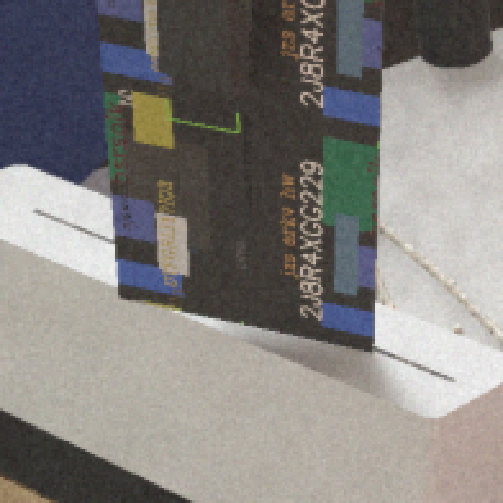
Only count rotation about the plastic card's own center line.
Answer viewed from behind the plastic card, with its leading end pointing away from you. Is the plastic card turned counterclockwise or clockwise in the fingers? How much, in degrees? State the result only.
counterclockwise, 22°
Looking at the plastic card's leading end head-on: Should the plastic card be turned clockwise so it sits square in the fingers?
no
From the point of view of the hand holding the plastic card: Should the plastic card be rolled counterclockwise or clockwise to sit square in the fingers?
clockwise
